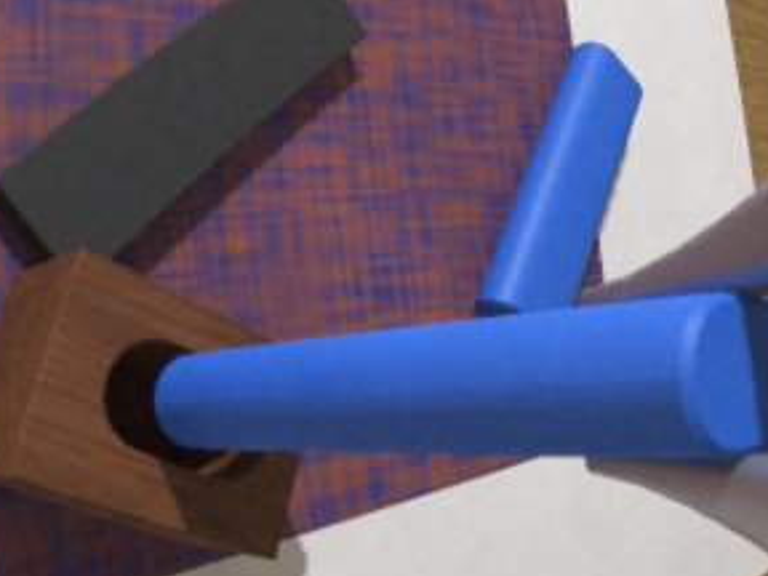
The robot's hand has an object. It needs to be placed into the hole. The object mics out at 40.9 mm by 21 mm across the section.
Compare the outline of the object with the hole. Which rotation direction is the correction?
Clockwise
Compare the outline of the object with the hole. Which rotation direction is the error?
Counterclockwise
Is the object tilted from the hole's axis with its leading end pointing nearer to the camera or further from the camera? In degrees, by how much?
0 deg
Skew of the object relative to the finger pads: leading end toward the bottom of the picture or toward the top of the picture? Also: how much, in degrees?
0 deg
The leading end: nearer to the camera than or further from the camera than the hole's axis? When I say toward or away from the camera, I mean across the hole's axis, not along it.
Further
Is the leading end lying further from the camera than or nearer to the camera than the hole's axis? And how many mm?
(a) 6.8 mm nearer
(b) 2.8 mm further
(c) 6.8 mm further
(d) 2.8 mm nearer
c
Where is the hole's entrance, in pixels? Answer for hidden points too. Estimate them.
[191, 412]
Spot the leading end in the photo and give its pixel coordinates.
[230, 399]
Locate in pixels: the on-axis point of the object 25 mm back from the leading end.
[290, 396]
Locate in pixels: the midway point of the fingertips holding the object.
[591, 382]
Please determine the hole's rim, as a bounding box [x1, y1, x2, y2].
[106, 343, 270, 479]
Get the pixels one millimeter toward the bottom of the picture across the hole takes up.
4.3
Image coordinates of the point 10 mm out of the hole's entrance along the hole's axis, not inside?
[212, 412]
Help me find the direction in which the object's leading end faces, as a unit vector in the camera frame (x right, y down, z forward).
[-0.77, 0.04, 0.64]
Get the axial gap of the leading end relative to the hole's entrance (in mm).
6.7
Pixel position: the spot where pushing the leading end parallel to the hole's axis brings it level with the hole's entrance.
[216, 400]
